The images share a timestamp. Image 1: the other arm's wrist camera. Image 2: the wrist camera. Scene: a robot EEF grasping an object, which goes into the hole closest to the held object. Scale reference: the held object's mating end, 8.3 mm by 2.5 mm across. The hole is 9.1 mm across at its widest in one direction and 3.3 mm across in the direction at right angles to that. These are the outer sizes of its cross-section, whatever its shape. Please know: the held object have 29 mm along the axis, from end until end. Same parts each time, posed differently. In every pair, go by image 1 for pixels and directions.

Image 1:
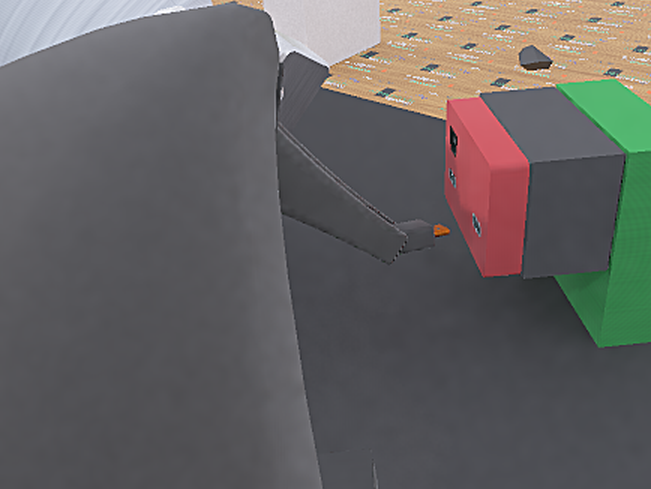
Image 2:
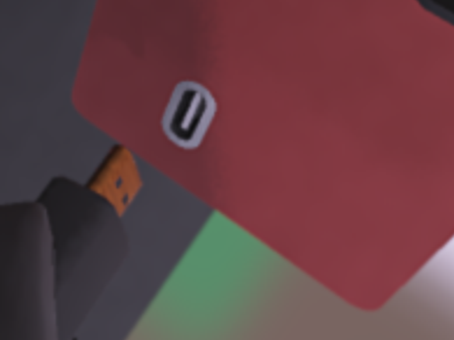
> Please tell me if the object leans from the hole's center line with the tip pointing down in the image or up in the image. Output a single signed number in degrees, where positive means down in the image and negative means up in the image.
-5

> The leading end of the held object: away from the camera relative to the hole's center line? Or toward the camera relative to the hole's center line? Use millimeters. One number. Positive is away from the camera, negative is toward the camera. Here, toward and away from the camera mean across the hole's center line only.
1.3

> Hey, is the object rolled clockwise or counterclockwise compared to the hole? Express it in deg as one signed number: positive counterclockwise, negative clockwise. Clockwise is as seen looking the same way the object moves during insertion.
18
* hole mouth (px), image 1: (476, 224)

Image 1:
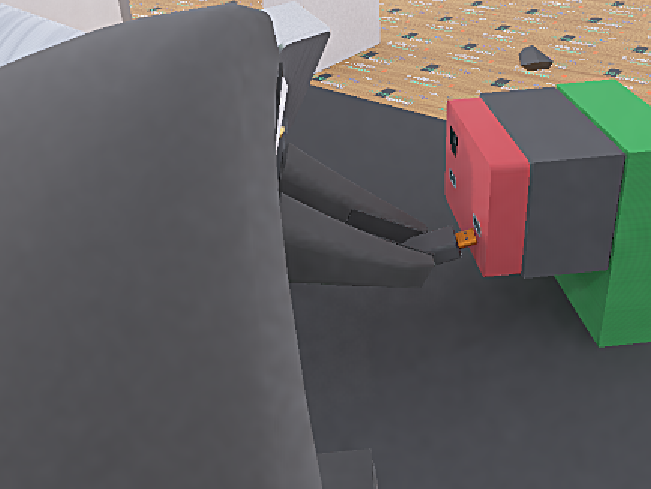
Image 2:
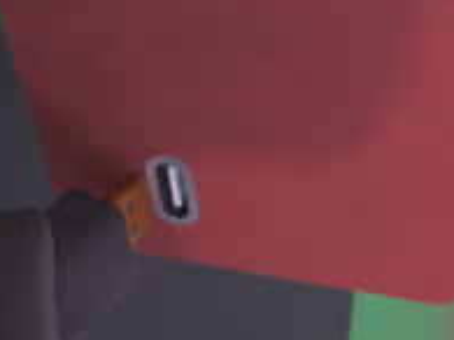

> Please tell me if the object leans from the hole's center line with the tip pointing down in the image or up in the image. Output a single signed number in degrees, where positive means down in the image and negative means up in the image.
-11

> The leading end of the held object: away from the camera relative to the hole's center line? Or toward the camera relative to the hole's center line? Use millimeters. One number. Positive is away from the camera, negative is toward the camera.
1.1

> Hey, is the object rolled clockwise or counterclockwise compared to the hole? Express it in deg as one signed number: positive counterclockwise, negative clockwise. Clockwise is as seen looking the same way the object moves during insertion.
0
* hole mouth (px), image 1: (476, 224)

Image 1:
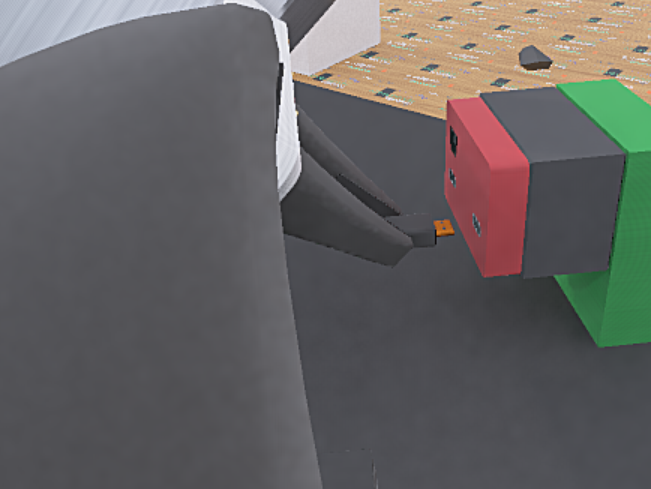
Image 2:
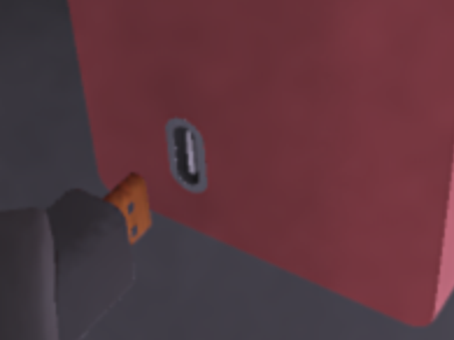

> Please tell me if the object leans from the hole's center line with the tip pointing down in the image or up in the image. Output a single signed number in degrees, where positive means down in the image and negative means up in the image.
0

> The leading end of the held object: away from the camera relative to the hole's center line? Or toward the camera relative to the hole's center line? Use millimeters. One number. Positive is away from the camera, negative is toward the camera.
0.0

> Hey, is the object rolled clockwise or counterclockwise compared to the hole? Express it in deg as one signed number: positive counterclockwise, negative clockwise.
0
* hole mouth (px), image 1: (476, 224)
